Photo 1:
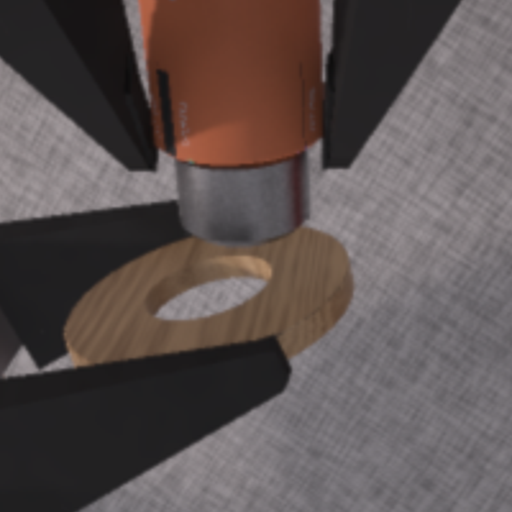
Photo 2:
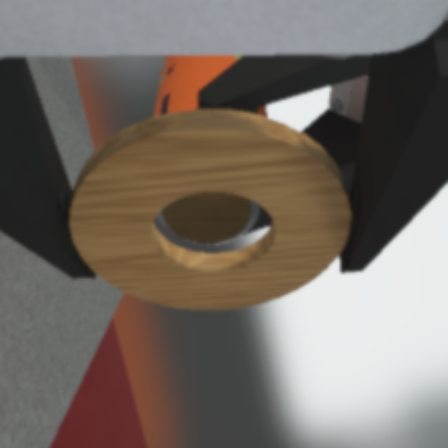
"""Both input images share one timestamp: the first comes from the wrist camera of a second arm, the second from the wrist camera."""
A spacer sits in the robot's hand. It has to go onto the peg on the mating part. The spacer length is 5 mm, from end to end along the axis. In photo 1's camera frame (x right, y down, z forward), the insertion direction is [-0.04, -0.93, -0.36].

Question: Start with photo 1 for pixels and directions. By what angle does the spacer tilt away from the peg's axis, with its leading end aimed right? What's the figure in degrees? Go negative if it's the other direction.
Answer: -9

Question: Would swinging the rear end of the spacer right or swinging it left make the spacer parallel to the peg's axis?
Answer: Left

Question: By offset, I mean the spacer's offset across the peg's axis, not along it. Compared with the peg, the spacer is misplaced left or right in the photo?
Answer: Left

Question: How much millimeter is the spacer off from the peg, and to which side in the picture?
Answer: 8.3 mm to the left

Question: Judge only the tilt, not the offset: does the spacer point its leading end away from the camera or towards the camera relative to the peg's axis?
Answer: Away

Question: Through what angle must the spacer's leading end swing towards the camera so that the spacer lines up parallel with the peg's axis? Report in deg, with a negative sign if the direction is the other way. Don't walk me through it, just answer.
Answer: 4

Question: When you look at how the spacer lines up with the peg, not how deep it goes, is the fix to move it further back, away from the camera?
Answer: Yes

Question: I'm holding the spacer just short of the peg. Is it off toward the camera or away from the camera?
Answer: It's off toward the camera.
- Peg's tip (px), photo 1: [246, 222]
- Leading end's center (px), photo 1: [208, 285]
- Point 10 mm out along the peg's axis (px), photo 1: [249, 268]
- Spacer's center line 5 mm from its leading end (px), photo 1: [214, 308]
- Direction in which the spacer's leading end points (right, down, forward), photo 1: [-0.21, -0.93, -0.30]
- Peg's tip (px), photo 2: [206, 210]
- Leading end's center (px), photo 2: [213, 216]
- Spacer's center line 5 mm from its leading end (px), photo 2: [214, 234]
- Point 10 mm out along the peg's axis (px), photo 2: [205, 238]
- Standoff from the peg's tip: 12.3 mm
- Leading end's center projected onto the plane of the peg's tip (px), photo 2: [215, 181]
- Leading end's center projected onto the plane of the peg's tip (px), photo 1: [202, 228]

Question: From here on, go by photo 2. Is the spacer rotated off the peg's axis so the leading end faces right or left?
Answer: Left

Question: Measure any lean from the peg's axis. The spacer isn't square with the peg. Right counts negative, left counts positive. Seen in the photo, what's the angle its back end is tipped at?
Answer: -3°
